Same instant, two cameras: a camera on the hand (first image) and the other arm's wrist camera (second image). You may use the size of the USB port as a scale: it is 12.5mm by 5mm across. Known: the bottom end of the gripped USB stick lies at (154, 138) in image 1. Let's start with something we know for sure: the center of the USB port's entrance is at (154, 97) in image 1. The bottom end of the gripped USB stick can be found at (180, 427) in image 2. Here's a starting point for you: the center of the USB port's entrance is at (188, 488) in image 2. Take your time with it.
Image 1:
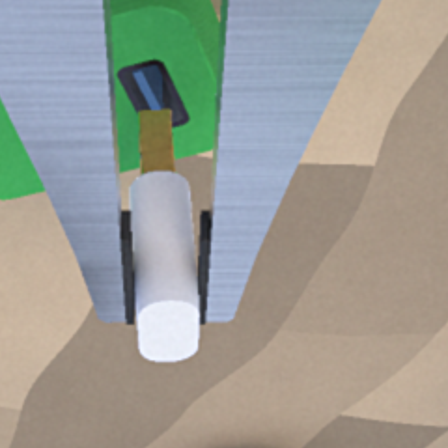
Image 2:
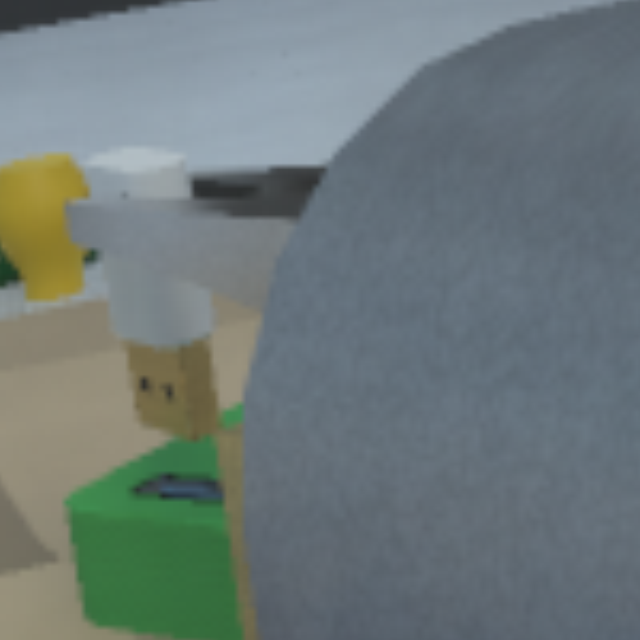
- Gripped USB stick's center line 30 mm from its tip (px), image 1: (167, 312)
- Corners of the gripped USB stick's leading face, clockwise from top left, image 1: (138, 109), (170, 107), (170, 165), (139, 167)
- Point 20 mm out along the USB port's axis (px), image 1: (157, 208)
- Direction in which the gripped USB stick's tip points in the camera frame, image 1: [-0.05, -0.89, 0.46]
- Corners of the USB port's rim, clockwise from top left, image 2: (135, 491), (161, 477), (242, 485), (217, 499)
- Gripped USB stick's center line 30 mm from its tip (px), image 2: (138, 185)
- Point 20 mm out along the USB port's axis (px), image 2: (163, 329)
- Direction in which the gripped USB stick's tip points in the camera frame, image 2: [0.19, 0.96, 0.19]
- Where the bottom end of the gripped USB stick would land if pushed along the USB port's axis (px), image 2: (190, 488)
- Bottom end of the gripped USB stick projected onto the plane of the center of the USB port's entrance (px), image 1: (153, 96)
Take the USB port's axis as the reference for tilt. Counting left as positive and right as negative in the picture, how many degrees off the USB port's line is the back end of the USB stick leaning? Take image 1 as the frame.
-2°
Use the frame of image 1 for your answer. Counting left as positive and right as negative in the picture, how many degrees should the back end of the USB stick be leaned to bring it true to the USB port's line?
2°
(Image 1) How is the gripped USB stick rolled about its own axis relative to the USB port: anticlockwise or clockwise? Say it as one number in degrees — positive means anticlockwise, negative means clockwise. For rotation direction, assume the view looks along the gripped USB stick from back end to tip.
-19
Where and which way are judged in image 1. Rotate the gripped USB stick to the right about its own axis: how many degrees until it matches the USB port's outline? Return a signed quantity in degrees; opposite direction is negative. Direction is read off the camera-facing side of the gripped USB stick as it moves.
-19
